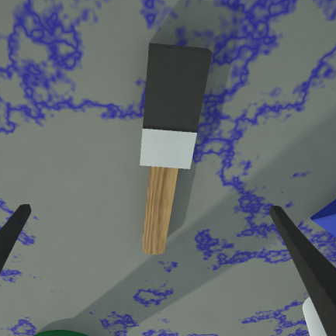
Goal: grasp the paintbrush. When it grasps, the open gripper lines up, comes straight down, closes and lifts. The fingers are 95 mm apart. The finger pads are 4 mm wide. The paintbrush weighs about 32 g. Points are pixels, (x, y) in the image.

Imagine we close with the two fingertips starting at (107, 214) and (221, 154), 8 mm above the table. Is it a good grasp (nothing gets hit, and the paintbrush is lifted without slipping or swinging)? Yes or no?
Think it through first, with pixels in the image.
Way in: clear.
The fingers overlap it by 4 mm from their tips.
They meet a corner or a slope.
That's too steep for friction to hold.
Answer: No
